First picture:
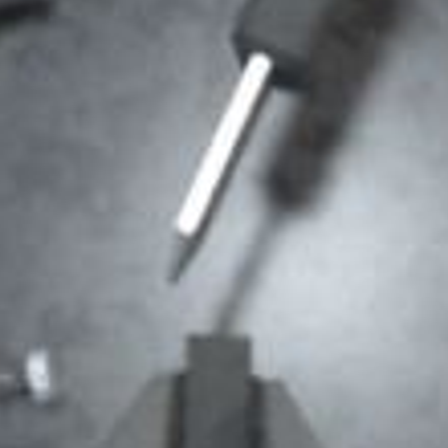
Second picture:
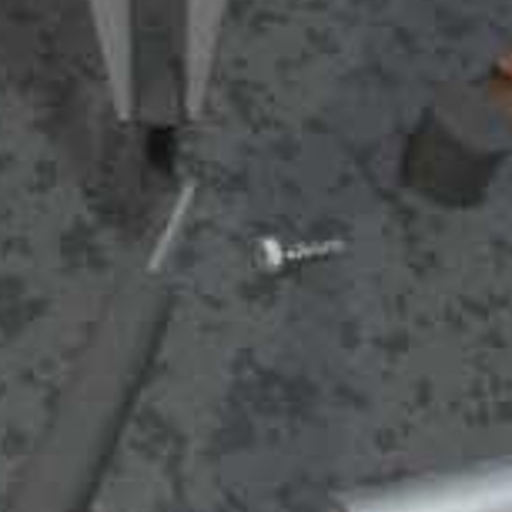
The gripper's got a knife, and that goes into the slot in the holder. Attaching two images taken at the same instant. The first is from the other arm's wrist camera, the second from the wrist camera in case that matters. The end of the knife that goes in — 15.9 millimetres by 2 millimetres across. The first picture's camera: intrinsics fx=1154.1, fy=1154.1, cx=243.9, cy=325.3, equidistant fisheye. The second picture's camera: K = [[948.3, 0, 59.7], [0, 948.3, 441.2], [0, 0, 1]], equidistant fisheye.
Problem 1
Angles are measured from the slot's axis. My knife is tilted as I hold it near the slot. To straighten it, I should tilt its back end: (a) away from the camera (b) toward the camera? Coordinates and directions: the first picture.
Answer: a

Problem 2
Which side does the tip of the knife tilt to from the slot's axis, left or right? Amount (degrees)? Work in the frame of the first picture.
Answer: 21.3 deg left

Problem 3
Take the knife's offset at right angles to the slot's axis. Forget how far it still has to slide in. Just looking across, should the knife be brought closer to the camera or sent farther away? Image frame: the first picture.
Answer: closer

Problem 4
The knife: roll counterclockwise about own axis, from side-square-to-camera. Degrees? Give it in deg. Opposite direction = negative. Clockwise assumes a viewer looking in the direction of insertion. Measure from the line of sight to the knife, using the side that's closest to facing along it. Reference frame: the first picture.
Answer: -9.4
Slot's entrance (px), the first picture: (219, 340)
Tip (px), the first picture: (170, 283)
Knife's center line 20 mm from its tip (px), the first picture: (223, 165)
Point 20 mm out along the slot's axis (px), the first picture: (225, 209)
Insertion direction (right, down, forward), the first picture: [-0.04, 1.00, -0.08]
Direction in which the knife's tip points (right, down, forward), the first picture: [-0.41, 0.91, -0.02]
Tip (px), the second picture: (194, 188)
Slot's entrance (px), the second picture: (159, 156)
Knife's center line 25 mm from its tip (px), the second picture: (162, 259)
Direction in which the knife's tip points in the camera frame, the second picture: [0.37, -0.79, 0.48]
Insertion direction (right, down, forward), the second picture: [0.00, -0.88, 0.47]
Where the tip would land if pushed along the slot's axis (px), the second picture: (191, 163)
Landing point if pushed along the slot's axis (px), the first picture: (167, 338)

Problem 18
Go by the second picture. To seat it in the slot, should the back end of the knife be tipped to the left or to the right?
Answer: right
